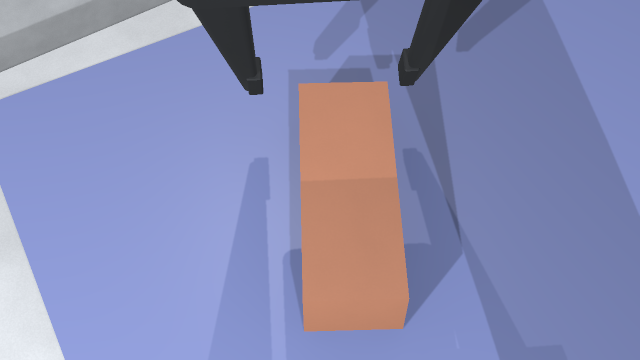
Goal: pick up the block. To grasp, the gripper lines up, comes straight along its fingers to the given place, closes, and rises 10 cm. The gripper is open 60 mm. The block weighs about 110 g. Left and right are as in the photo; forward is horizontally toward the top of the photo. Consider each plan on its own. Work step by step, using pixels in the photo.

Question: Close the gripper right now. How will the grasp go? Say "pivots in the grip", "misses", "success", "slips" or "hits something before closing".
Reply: Open fingertips: [263, 83] and [398, 75]
Their height above the table: 35 mm
Way in: clear.
Between the pads: nothing. They close 6 mm short of it.
Answer: misses

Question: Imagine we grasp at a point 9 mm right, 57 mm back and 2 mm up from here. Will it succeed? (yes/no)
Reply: Open fingertips: [278, 189] and [428, 180]
Their height above the table: 37 mm
Way in: clear.
Between the pads: nothing. They close 8 mm short of it.
Answer: no

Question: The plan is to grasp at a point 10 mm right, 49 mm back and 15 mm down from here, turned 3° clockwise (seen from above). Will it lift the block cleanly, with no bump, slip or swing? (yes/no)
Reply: Open fingertips: [283, 192] and [425, 190]
Their height above the table: 21 mm
Way in: clear.
The fingers overlap it by 9 mm from their tips.
Width at the pads: 40 mm
Once gripped, the pads press on it head-on.
Weight: about 110 g
Center of mass: [348, 199]
The pads can hold that.
Answer: yes
